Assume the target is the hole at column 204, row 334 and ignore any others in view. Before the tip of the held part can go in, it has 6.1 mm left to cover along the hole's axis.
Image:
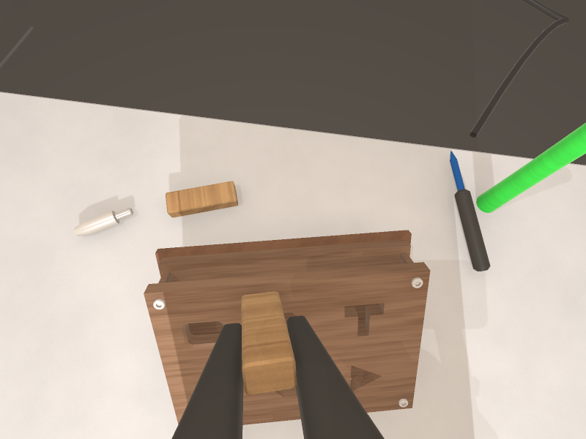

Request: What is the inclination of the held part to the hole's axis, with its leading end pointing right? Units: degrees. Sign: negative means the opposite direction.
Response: -2

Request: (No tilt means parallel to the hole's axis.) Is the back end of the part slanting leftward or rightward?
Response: It slants rightward.

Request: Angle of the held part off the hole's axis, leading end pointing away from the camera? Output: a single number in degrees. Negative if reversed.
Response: 11

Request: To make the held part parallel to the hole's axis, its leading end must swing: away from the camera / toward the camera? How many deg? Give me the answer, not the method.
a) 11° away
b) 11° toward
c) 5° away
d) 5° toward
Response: b

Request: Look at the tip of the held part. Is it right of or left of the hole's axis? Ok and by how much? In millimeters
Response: Right, 22 mm

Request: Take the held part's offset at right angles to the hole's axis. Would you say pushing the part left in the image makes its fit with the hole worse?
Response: No

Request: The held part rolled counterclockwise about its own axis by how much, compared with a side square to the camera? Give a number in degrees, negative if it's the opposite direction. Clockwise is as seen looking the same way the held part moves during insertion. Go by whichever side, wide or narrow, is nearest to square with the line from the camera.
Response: -2

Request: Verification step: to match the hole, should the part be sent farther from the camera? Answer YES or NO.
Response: YES

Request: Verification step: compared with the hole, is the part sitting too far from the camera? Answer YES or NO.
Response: NO

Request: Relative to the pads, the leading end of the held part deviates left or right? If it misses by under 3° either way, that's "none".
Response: none
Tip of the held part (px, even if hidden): (261, 304)
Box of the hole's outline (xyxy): [183, 322, 225, 346]
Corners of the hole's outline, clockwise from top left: (183, 325), (221, 322), (225, 343), (188, 346)
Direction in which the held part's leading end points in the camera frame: [-0.14, -0.23, 0.96]
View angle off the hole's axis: 42°
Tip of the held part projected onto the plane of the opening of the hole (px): (261, 295)
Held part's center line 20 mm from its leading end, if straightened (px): (260, 338)
